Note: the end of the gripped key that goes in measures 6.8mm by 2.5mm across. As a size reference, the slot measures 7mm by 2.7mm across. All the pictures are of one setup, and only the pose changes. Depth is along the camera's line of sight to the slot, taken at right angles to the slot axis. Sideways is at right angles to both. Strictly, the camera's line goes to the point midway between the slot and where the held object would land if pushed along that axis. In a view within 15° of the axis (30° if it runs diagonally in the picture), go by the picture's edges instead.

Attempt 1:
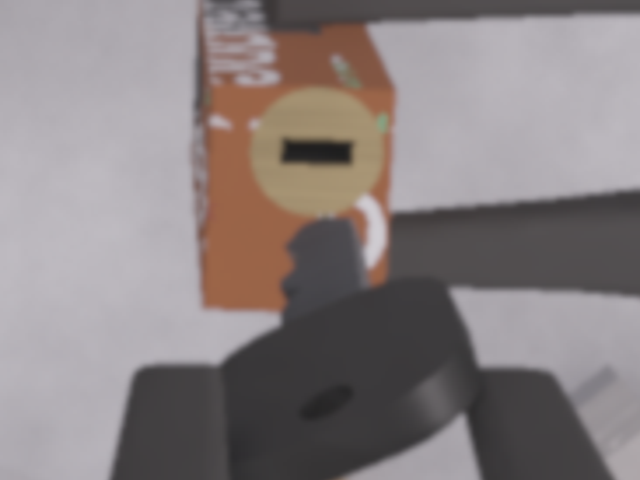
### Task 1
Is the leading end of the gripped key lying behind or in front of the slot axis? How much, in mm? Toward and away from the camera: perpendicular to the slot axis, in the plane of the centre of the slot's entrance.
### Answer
In front, 0.5 mm

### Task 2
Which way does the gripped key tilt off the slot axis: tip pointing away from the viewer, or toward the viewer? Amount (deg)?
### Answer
Toward, 1°

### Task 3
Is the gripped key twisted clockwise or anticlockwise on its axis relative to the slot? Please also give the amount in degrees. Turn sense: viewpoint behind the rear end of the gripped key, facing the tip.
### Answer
Anticlockwise, 28°

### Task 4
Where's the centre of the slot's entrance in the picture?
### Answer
(317, 152)

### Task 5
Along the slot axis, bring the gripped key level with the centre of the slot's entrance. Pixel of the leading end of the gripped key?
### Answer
(297, 151)

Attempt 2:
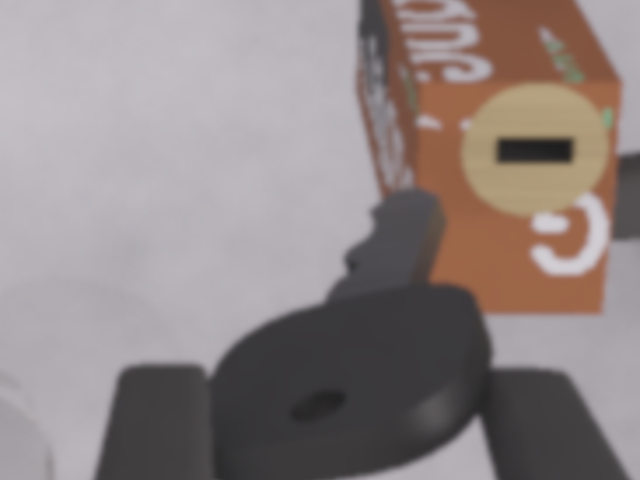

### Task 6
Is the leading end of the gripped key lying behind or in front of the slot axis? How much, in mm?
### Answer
In front, 4.6 mm

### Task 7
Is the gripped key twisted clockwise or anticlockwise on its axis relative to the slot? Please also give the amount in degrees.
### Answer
Anticlockwise, 22°

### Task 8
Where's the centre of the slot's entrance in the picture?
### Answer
(534, 150)

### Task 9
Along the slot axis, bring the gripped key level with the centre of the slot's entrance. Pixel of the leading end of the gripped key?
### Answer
(394, 145)

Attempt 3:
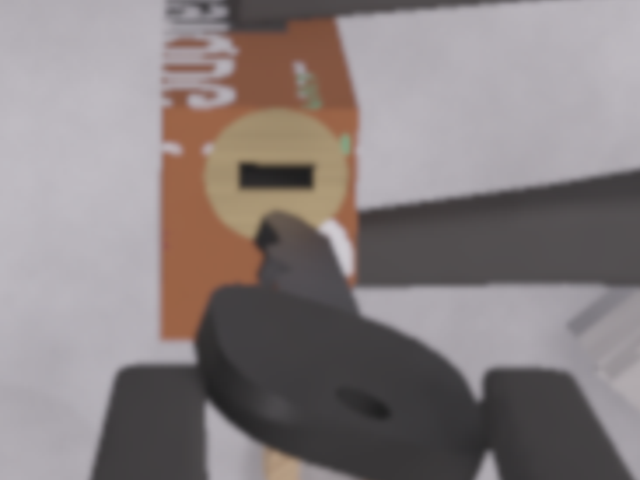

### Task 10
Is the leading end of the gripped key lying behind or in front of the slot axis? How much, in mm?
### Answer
In front, 0.1 mm

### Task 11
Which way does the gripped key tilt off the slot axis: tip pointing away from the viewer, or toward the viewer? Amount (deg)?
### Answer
0°

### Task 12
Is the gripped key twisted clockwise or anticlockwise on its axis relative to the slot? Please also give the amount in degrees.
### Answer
Clockwise, 19°

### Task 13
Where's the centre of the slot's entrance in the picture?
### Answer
(276, 176)

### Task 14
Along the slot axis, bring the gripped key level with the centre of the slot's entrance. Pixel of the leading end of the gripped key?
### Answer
(276, 175)

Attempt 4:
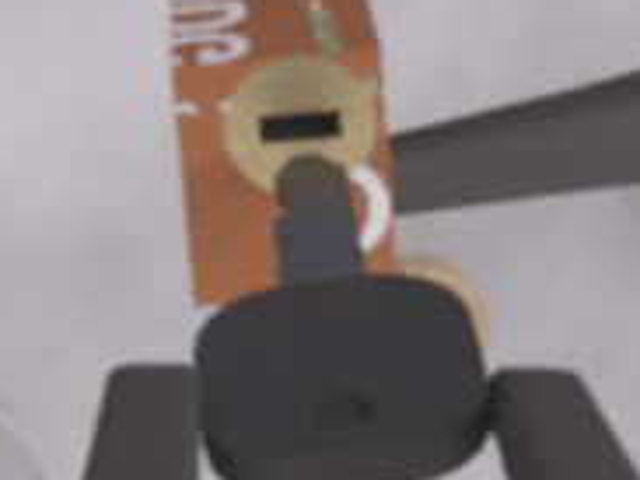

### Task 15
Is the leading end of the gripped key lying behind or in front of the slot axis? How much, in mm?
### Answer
Behind, 2.3 mm

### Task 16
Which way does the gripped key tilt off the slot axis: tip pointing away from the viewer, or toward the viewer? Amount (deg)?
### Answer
Toward, 5°

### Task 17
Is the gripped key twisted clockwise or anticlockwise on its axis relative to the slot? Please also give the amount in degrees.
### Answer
Anticlockwise, 4°

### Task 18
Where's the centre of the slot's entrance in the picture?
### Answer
(300, 126)

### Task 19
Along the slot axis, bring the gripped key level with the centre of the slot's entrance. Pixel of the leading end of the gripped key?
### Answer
(302, 151)

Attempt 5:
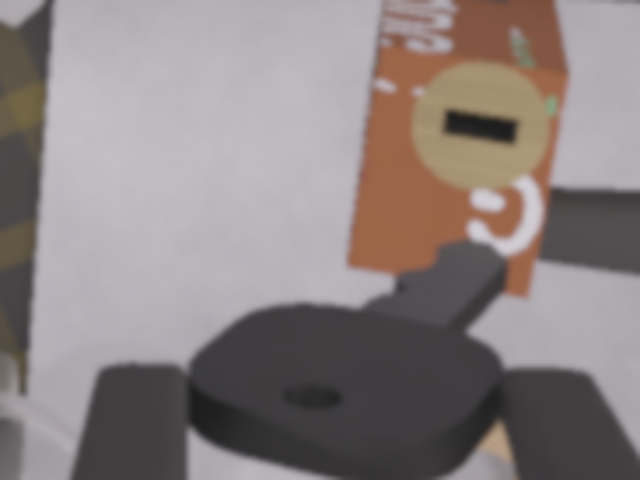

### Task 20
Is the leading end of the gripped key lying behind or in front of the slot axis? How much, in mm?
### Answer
Behind, 2.4 mm

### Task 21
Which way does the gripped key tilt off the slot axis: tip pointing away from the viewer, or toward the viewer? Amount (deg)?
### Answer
Away, 4°

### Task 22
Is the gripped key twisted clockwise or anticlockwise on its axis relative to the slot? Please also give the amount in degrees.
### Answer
Anticlockwise, 6°

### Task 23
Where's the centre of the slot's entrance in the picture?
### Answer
(480, 126)

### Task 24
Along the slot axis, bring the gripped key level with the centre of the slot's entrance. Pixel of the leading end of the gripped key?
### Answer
(475, 150)
